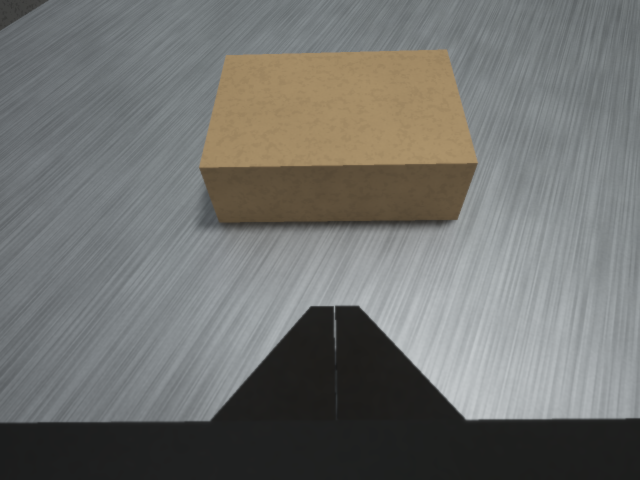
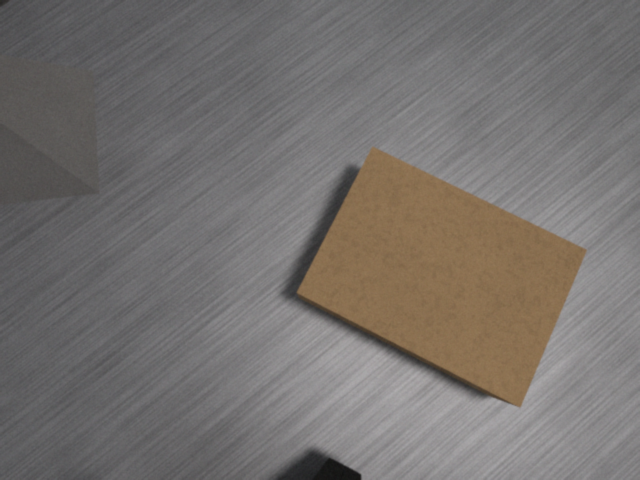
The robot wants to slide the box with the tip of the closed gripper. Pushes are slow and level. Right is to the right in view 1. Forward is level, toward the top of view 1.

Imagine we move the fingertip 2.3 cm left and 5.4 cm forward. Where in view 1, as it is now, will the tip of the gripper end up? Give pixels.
(255, 163)

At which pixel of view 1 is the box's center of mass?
(336, 133)

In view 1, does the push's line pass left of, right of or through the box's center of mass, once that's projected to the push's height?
Left of it

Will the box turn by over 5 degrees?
Yes.
